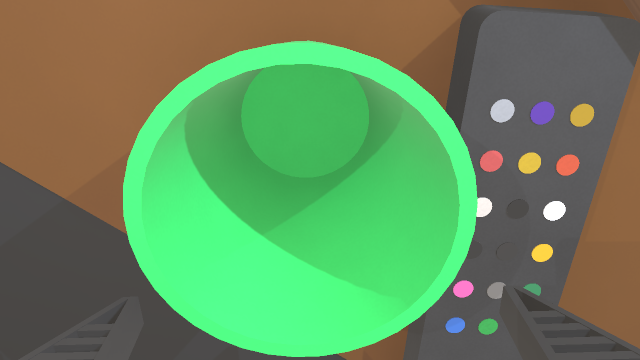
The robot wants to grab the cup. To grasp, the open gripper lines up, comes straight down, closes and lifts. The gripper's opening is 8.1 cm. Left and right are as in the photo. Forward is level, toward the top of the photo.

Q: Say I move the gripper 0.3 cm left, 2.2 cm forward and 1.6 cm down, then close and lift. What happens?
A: It's held firmly, and lifts cleanly.

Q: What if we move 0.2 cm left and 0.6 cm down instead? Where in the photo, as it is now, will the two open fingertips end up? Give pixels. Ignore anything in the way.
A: [141, 293] and [484, 283]

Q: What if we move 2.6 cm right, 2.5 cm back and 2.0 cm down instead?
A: [270, 332] and [554, 323]
